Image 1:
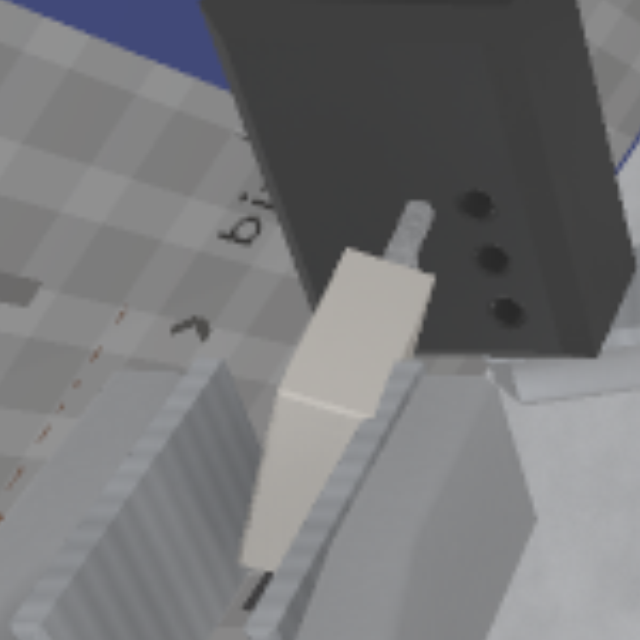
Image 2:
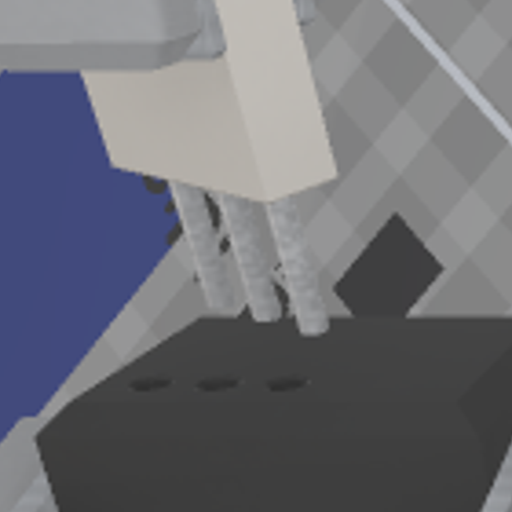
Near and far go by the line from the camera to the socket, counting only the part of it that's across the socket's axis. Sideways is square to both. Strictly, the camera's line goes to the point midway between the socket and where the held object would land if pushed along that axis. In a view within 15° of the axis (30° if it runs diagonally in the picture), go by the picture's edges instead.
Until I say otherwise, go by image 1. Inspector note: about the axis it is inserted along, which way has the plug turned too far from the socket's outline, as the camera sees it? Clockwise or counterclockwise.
clockwise
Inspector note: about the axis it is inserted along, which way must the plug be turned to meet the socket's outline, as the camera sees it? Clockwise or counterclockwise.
counterclockwise
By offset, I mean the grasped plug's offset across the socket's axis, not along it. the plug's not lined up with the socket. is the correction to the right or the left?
to the right
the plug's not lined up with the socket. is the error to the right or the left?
to the left
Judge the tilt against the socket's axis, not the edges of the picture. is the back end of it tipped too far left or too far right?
right
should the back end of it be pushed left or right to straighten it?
left
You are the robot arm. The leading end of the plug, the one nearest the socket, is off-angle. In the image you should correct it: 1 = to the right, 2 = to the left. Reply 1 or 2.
1
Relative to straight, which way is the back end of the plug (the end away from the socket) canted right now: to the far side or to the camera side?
Camera side
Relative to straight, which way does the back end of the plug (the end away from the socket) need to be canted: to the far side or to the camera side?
Far side
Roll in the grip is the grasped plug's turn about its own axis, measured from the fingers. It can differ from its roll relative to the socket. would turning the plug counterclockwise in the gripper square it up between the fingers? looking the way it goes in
yes
